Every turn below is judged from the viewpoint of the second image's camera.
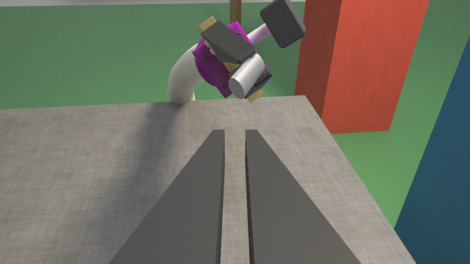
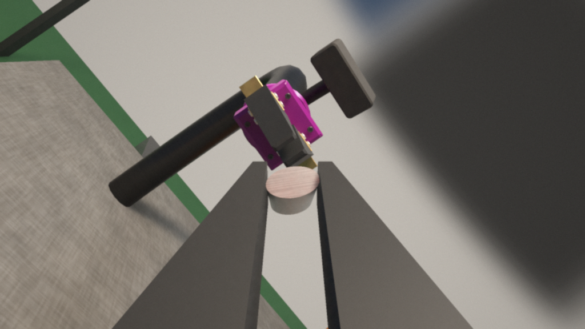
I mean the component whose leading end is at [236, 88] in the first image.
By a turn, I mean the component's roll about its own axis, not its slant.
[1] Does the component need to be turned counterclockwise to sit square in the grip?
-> No
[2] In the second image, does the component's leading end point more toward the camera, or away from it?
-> Away
